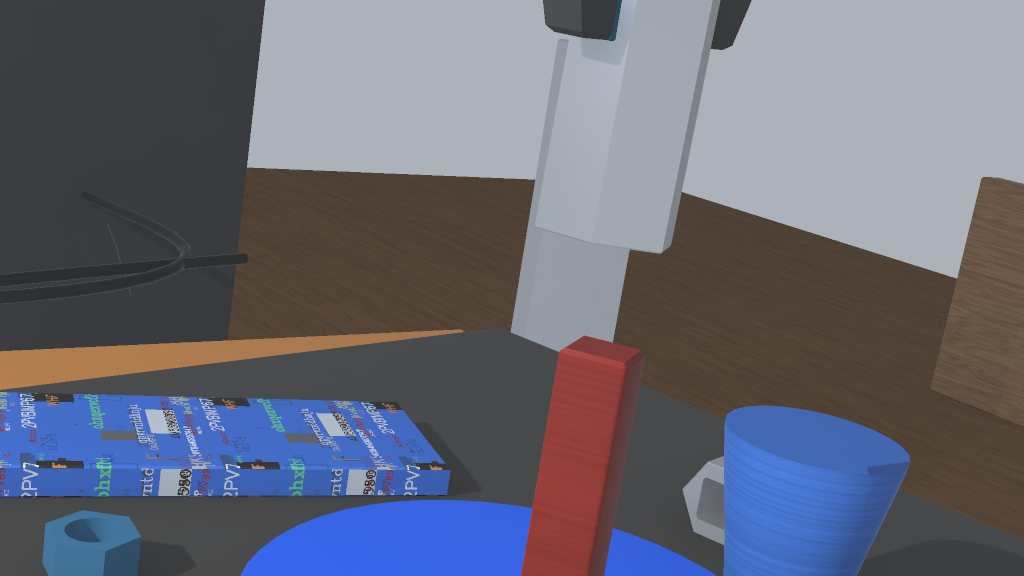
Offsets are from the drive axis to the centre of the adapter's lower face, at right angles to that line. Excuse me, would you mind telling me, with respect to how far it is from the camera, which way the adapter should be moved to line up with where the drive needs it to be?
Nearer the camera
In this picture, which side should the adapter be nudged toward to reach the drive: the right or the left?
It should be nudged toward the right.
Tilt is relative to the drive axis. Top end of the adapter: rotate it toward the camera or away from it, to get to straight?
Toward
